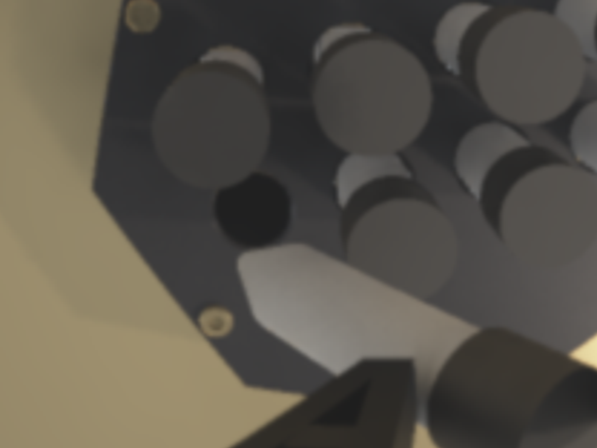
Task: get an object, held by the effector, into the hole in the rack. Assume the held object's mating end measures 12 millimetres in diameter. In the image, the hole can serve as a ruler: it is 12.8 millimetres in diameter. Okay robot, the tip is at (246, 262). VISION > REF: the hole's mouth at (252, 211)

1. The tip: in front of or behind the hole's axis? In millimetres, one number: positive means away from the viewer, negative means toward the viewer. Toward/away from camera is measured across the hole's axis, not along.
+1
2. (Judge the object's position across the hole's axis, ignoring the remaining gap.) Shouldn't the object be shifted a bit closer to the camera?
Yes
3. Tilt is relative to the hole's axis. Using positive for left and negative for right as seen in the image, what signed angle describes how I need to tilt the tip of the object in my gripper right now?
-32°
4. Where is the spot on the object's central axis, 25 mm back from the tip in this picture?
(357, 327)
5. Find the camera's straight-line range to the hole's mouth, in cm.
13.9 cm
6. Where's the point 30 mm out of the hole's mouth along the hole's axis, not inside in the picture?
(247, 280)
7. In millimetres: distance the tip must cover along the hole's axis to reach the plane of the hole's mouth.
21 mm
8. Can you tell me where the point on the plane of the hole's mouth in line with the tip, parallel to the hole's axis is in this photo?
(250, 215)
